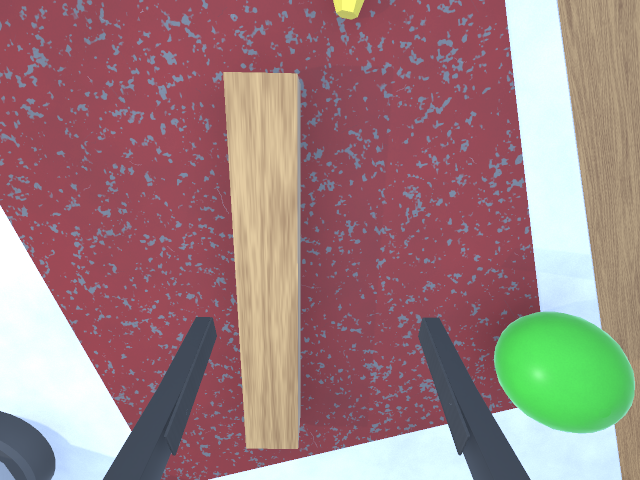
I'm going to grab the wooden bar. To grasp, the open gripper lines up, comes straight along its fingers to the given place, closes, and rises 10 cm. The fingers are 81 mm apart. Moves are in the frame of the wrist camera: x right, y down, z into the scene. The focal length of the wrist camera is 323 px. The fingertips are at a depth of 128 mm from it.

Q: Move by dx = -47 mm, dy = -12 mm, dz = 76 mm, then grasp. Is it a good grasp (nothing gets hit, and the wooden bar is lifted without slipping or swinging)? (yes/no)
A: yes

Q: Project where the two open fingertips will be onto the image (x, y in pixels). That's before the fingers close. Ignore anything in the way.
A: (179, 274) and (308, 275)
